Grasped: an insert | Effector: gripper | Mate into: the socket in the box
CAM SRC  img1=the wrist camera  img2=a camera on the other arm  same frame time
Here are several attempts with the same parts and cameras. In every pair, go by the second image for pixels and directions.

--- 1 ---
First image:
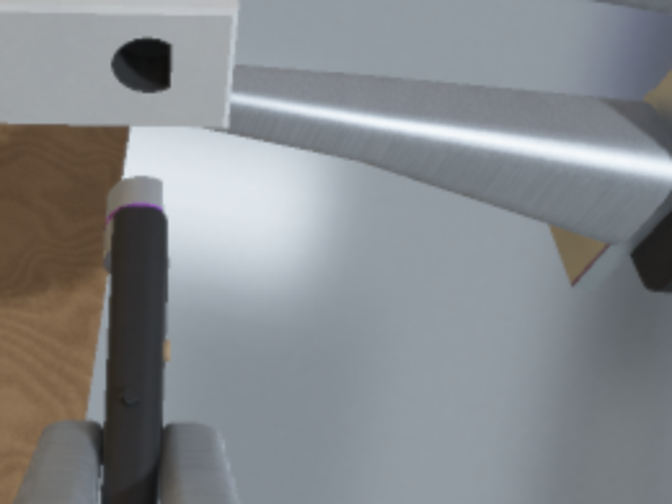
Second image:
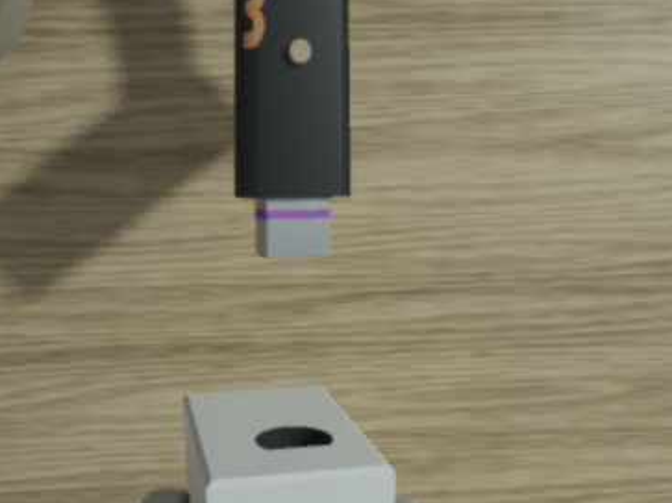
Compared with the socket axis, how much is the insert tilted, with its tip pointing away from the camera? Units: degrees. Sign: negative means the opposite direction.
0
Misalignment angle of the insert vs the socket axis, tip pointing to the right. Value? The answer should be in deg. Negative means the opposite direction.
0

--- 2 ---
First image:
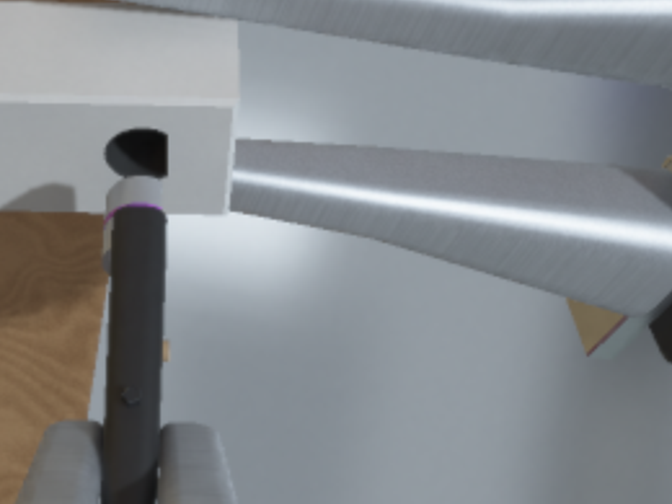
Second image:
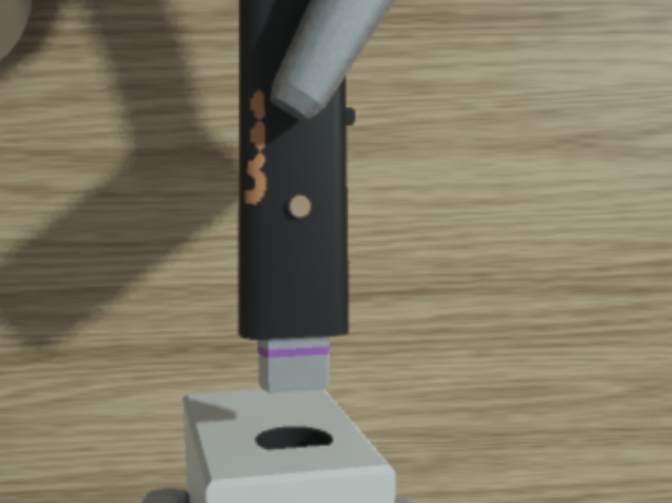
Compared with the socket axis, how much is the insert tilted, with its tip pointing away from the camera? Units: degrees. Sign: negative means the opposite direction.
0
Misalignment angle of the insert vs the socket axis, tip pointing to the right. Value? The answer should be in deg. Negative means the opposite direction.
0

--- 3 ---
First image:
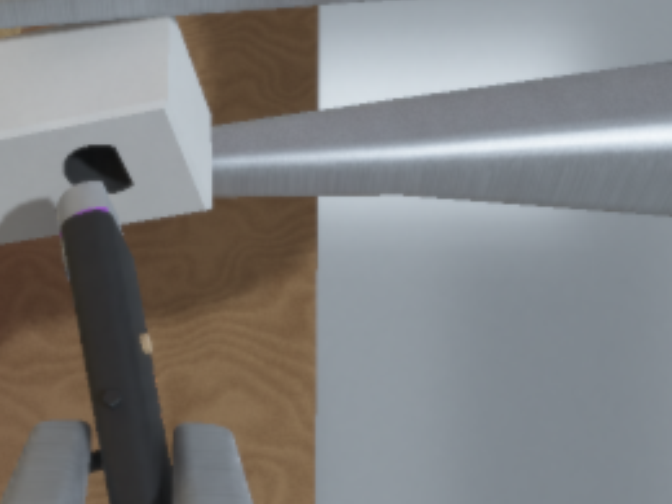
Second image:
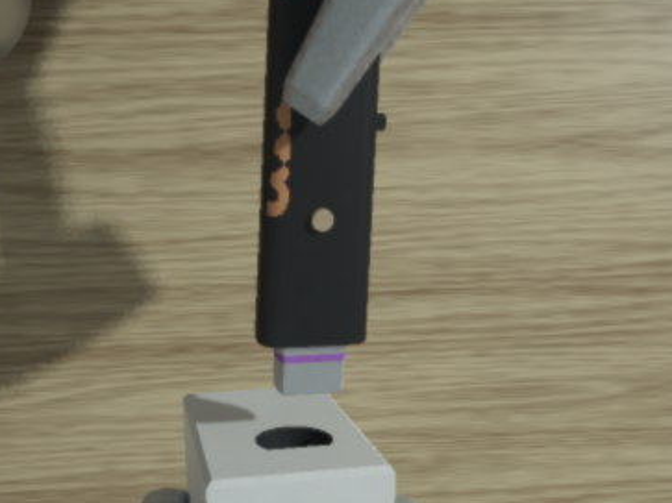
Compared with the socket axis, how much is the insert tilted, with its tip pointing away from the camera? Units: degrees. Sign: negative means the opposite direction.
11
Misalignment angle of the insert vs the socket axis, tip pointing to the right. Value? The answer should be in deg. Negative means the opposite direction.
-2

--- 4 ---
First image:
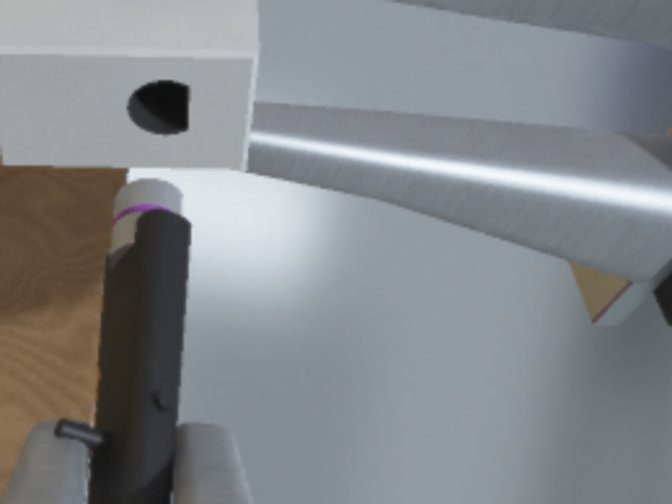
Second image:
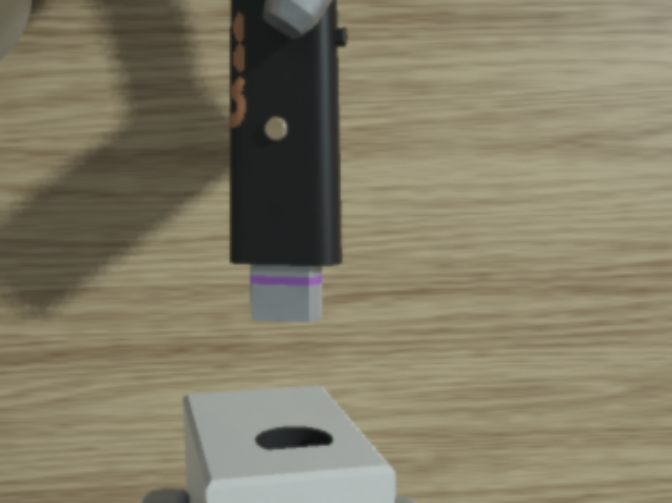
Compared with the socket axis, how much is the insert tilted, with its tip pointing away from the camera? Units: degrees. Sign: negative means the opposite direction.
-2
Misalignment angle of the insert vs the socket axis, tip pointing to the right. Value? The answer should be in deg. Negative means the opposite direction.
0

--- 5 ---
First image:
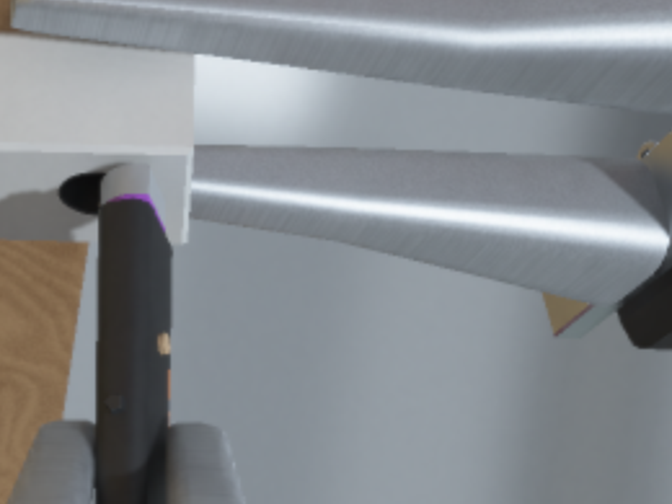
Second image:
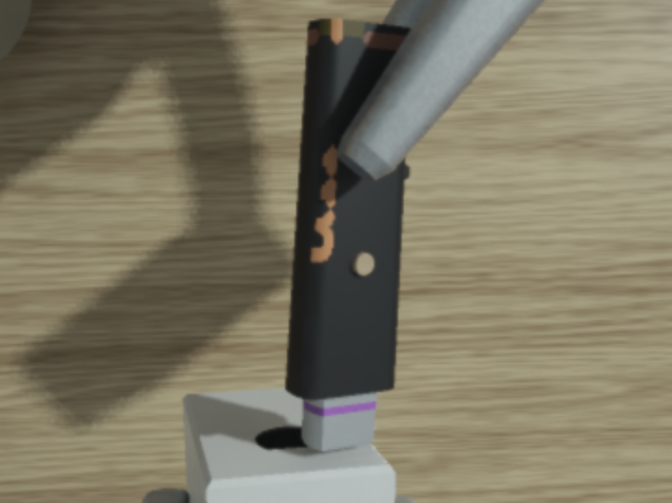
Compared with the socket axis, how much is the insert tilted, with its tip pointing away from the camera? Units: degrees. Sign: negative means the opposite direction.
1
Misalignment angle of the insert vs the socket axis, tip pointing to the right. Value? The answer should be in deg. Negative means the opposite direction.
-2

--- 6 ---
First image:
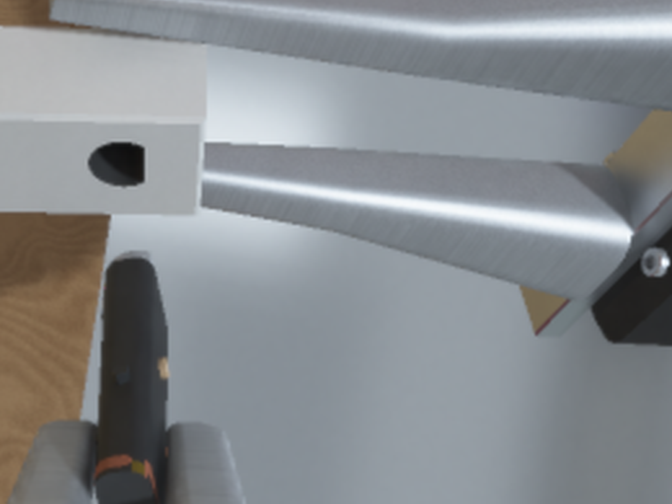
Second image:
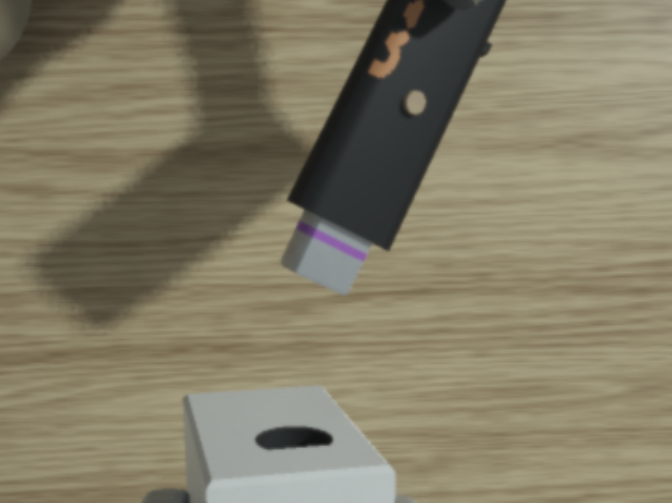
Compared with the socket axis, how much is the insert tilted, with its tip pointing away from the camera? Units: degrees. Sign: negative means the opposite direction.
-5
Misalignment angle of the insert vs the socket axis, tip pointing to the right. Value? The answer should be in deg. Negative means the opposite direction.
-26
